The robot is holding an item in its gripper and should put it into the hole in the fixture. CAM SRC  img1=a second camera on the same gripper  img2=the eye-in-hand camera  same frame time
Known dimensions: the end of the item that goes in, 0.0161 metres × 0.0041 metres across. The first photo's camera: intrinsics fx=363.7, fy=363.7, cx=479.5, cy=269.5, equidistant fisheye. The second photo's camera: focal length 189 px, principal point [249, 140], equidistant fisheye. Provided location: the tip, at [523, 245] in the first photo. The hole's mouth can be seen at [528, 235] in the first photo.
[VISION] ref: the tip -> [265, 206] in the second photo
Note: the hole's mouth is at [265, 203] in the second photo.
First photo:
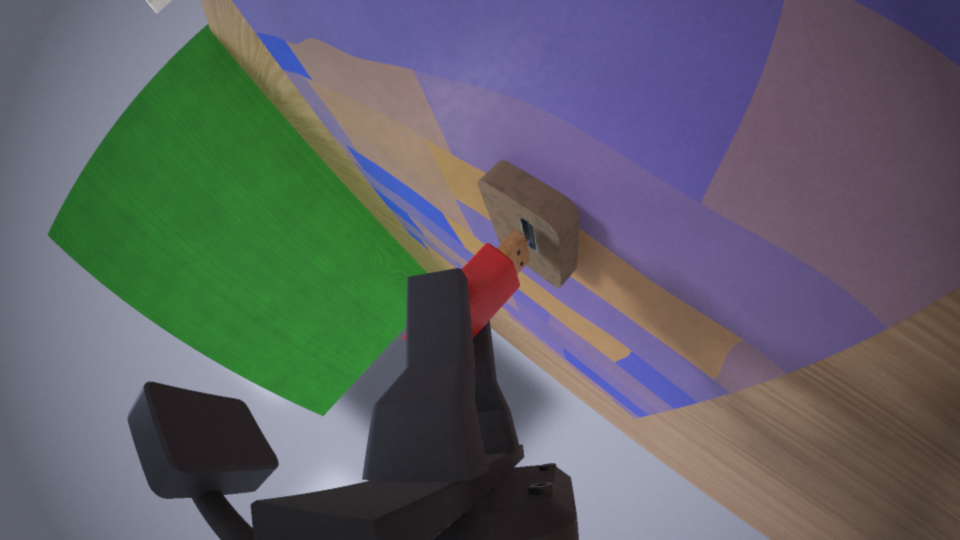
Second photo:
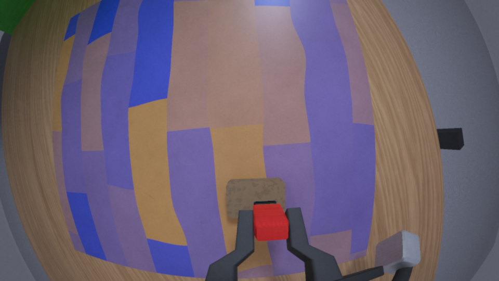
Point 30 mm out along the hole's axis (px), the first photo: [456, 314]
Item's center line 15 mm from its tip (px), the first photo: [487, 284]
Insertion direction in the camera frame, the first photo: [0.67, -0.72, 0.16]
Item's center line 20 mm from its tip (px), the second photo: [268, 217]
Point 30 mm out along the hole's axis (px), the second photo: [269, 221]
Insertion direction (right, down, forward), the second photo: [0.00, -0.01, 1.00]
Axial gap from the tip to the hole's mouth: 3 mm
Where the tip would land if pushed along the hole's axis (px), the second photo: [265, 204]
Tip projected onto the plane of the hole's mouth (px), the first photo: [531, 236]
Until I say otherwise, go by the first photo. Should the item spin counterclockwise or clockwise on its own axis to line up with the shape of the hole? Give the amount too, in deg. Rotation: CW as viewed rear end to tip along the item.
0°
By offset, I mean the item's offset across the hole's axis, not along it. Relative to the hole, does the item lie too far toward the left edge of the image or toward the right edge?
It lies too far toward the right edge.
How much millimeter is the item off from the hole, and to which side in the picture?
1 mm to the right
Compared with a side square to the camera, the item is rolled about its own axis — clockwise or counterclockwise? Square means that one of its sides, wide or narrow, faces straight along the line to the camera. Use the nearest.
Counterclockwise
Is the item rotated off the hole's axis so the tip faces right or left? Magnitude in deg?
0°
